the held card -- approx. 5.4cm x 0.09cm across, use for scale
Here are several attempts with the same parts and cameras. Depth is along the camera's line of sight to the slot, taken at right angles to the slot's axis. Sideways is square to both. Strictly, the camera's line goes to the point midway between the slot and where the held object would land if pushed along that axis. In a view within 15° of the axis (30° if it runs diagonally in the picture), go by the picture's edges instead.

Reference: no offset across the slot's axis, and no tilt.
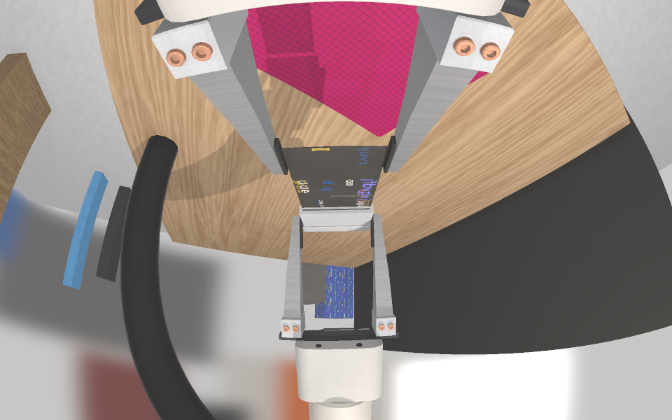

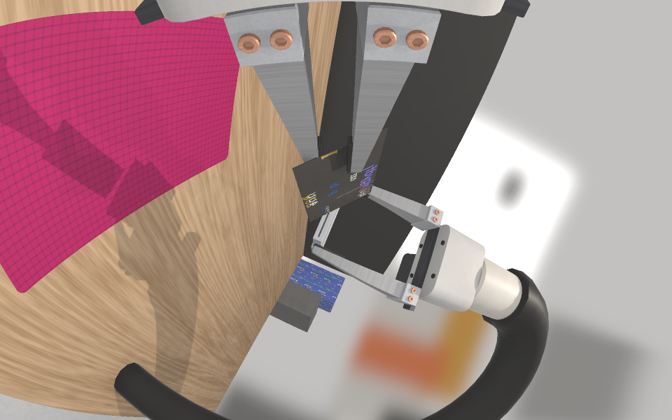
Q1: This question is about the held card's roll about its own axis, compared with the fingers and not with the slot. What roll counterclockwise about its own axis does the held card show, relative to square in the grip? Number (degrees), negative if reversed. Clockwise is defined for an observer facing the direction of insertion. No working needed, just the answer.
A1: 26.3
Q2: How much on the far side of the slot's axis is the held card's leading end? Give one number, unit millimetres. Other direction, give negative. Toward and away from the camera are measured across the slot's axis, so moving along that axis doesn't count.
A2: -0.9
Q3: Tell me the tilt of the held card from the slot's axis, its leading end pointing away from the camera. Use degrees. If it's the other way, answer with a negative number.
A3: -1.6
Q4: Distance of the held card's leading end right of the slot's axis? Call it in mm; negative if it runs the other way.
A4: 7.3
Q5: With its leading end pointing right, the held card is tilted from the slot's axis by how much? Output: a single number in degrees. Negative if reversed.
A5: 5.1
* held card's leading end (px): (340, 206)
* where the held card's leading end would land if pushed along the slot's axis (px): (339, 209)

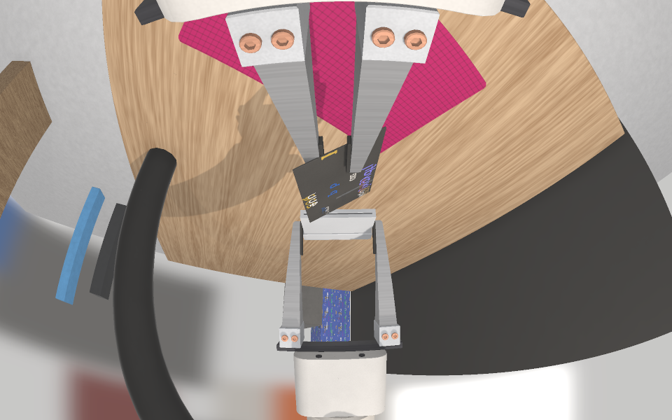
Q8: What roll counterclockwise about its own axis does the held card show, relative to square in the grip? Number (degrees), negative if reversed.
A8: 27.8
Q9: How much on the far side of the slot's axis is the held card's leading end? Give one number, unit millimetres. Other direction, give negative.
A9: 4.3
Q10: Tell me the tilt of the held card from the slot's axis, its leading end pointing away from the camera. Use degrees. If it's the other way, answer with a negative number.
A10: 5.5
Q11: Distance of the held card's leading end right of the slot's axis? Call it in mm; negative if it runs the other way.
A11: 1.6
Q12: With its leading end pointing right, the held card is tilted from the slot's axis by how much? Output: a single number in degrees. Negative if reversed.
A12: 0.6
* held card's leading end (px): (340, 206)
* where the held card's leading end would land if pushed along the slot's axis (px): (340, 208)

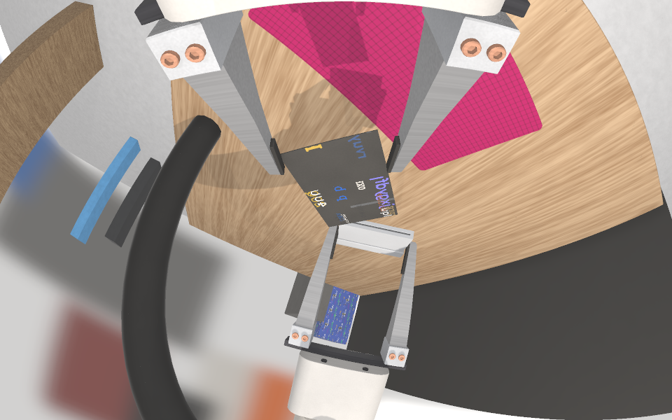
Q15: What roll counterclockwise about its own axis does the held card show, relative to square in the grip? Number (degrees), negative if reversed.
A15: 1.1
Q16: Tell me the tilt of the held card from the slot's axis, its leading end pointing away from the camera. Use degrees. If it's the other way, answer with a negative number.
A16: 0.0
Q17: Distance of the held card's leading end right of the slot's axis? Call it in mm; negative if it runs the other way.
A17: -12.4
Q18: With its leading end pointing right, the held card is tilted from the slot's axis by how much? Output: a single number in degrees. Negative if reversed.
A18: 19.1
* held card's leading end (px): (362, 220)
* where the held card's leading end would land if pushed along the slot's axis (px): (361, 224)

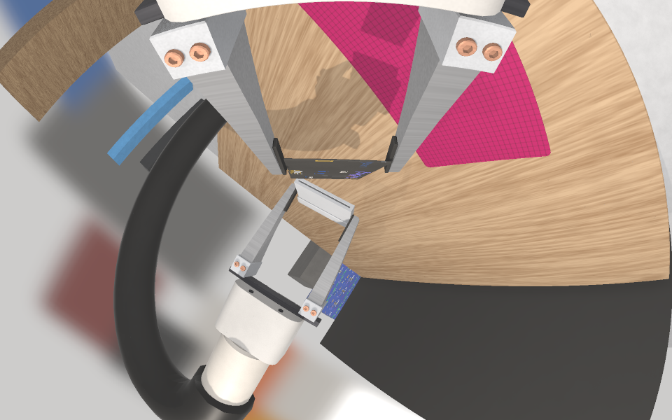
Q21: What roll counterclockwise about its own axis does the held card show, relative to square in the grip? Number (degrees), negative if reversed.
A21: -1.3
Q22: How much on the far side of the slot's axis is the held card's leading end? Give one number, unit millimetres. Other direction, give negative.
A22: -0.8
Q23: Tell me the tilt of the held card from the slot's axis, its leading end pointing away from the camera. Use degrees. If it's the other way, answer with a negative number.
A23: 21.1
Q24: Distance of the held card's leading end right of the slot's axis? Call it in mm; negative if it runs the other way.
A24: 2.3
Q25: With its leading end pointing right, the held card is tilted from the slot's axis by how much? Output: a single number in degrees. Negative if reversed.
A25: -5.1
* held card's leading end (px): (324, 178)
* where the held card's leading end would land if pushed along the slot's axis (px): (326, 194)

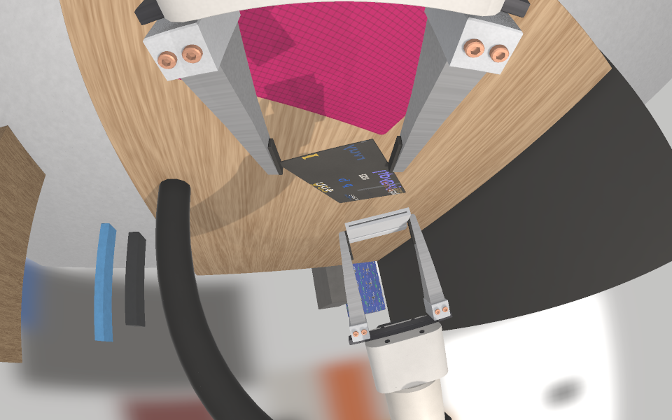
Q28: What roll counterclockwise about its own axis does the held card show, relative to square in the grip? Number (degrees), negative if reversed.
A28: 0.9
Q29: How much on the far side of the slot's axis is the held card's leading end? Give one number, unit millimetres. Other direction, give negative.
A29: 5.4
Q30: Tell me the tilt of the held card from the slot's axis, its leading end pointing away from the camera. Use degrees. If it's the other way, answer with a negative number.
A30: 6.5
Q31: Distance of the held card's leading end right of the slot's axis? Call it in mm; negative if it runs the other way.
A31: -7.2
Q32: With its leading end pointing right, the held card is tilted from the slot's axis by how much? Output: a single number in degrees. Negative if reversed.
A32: 17.5
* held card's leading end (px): (371, 197)
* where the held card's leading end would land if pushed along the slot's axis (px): (370, 212)
